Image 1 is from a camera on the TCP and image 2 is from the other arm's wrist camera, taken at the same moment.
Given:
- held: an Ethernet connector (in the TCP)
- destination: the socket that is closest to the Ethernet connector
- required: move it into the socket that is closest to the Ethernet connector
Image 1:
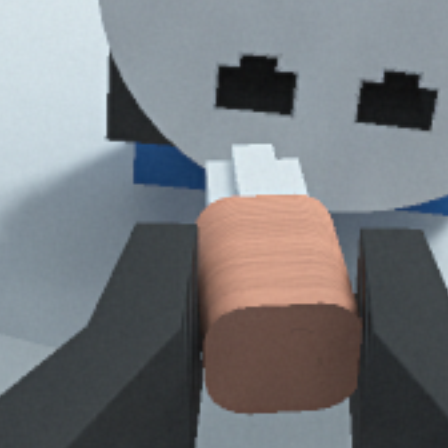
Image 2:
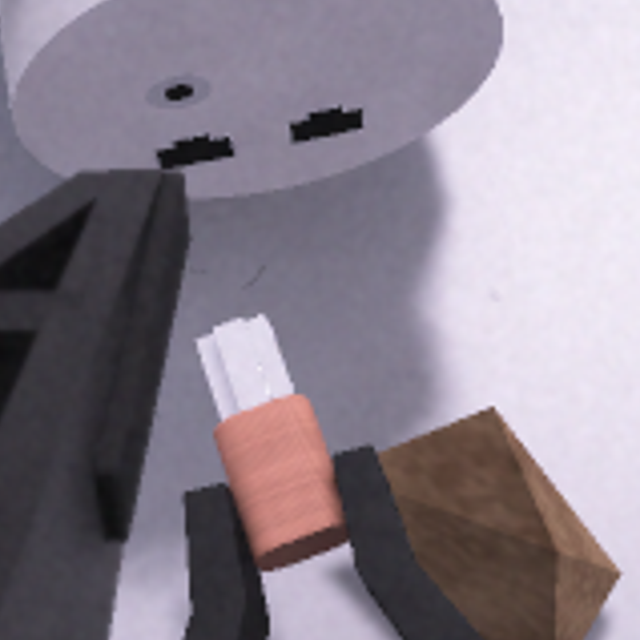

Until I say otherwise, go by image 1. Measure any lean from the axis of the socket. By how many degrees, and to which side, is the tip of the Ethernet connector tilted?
7° to the left

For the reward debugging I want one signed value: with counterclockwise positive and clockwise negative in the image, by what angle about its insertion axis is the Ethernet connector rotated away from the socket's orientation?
5°

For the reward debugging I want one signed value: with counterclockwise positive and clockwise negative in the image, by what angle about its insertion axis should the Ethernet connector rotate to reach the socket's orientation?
-5°

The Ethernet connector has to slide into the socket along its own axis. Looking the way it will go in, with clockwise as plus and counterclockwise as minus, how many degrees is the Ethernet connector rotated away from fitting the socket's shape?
-5°

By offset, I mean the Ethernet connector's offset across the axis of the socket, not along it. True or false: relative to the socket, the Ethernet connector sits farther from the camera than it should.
False

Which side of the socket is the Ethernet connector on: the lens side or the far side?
the lens side
